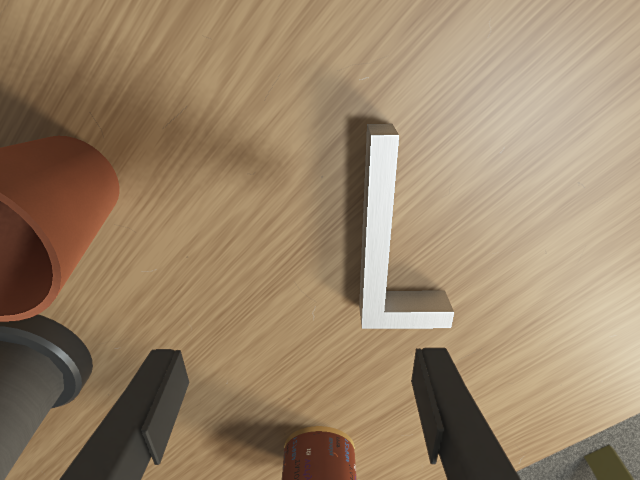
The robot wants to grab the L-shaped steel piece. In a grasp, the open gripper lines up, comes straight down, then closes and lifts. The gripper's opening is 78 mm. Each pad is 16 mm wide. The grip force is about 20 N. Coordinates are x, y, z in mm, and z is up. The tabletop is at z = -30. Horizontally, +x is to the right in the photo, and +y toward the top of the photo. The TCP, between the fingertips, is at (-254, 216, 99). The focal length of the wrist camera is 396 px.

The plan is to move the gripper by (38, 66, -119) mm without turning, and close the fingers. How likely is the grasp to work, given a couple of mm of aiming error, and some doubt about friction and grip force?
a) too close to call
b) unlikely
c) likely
b

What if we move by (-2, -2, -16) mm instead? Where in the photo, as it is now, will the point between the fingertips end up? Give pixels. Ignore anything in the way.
(294, 336)

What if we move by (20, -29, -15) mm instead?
(351, 386)

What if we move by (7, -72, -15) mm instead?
(320, 448)

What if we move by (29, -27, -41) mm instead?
(367, 338)
